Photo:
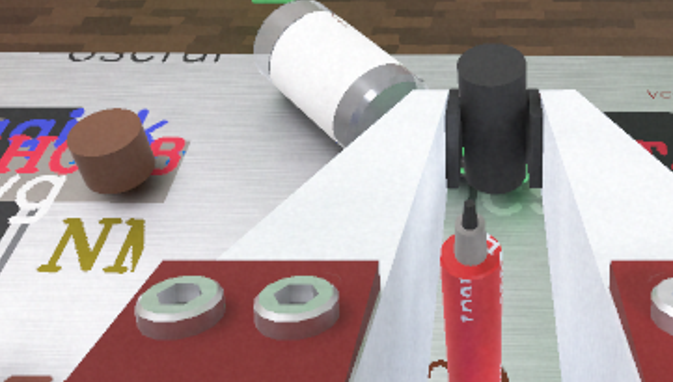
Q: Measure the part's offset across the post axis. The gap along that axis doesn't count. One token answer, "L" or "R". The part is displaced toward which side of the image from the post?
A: R
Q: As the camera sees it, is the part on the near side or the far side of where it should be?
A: the near side
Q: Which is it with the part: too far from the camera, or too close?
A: Too close to the camera, 6 mm.
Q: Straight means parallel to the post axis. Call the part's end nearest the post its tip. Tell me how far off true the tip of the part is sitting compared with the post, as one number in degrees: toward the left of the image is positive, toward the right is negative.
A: -1.5°
